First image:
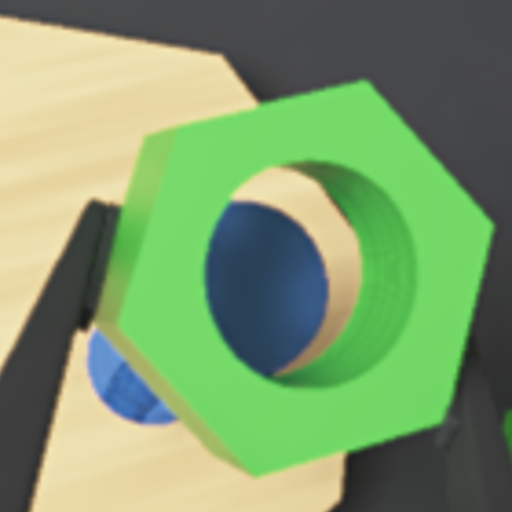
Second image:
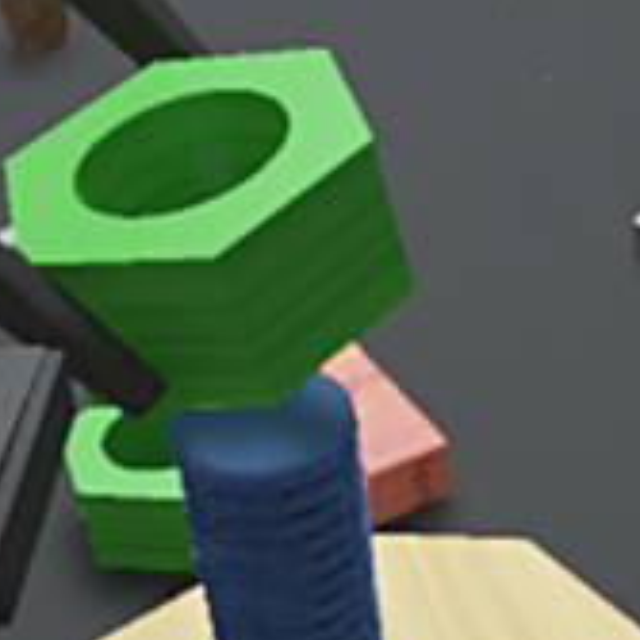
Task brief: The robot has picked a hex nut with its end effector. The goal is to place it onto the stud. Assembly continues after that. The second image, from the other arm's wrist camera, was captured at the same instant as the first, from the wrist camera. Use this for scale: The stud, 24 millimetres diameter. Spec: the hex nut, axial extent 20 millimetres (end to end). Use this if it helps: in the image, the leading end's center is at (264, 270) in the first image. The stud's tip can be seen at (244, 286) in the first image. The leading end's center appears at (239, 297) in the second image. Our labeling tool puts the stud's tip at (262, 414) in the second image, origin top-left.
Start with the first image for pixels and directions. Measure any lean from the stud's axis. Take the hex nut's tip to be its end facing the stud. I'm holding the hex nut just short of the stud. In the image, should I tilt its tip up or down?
Down
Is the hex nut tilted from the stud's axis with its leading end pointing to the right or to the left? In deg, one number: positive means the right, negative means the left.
-4
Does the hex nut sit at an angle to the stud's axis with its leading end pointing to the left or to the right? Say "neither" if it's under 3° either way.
Left
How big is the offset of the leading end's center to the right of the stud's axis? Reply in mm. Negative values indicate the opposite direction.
-0.9
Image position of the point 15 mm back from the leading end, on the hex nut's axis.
(299, 272)
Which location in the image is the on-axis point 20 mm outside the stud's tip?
(277, 261)
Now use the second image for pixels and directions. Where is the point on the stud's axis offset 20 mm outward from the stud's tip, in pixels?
(240, 276)
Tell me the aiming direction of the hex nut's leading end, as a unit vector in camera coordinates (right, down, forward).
[0.21, 0.72, 0.66]
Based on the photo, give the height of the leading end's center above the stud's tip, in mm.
16.7
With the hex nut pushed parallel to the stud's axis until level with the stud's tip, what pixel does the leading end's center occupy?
(258, 409)
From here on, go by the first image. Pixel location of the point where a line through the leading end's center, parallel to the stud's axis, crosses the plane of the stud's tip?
(238, 290)
